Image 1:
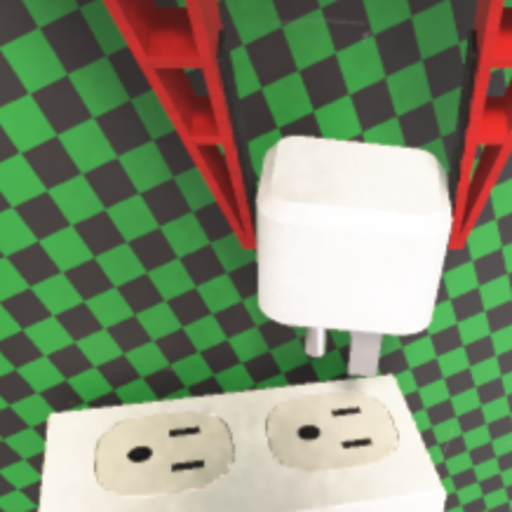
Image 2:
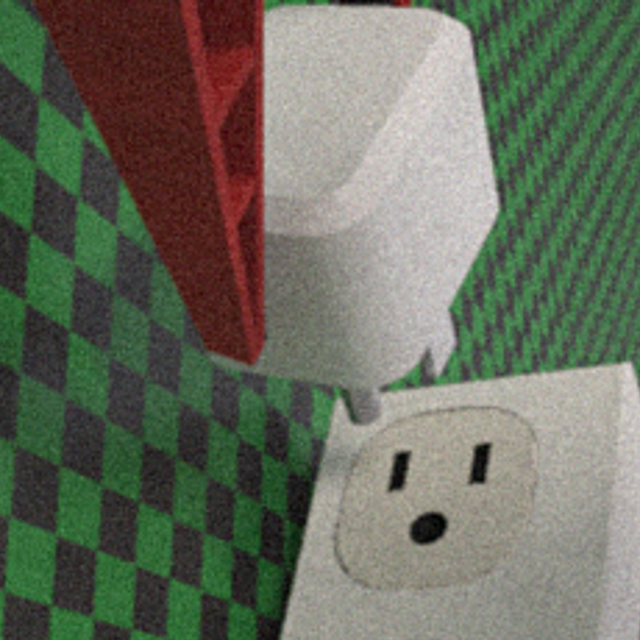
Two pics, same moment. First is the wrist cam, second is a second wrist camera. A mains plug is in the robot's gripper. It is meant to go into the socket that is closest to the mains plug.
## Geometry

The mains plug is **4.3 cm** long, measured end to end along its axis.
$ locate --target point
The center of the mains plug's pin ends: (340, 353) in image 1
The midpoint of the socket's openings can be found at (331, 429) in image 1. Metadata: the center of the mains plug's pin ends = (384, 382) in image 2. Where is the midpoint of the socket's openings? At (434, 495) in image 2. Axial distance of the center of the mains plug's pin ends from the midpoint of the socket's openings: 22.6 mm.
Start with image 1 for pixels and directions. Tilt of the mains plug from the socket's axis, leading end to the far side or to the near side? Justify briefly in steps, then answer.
Leading end at (340, 353)
30 mm back along its center line: (351, 237)
If it were straight, that would be at (341, 228)
The difference has a component of 7.9 px to the near side
At about 2.28 px/mm, that's 7.9 / 2.28 = 3.5 mm
Its back end leans asin(3.5 / 30) = 7° that way, so its leading end points to the far side
Answer: far side
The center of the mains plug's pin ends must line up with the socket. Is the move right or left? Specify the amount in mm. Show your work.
Leading end at (340, 353), socket at (331, 429)
Gap along the axis ≈ 22.6 mm
Pushed straight in, it lands at (339, 428)
Its miss has a component of 8.0 px right
Scale that way ≈ 3.94 px/mm
Offset = 8.0 / 3.94 = 2.0 mm
Answer: 2.0 mm left
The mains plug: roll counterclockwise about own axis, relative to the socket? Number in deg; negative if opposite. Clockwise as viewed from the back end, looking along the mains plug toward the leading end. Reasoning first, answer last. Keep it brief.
Across its leading end, its midline runs from (305, 350) to (375, 356)
Matched to the socket, that would run from (305, 356) to (374, 351)
So it's rolled about 14° clockwise
Answer: -14
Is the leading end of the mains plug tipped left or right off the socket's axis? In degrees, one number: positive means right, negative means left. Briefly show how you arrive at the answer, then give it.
Leading end at (340, 353)
30 mm back along its center line: (351, 237)
If it were straight, that would be at (341, 228)
The difference has a component of 9.8 px right
At about 4.99 px/mm, that's 9.8 / 4.99 = 2.0 mm
Its back end leans asin(2.0 / 30) = 4° that way, so its leading end points left
Answer: -4
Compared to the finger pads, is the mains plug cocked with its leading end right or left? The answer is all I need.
left
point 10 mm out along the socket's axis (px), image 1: (331, 398)
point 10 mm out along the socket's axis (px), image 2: (412, 453)
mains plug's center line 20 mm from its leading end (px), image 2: (349, 265)
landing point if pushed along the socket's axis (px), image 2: (436, 483)
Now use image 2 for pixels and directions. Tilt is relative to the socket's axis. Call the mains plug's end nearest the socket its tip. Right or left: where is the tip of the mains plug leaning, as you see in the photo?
left
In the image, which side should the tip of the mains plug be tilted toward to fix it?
Right
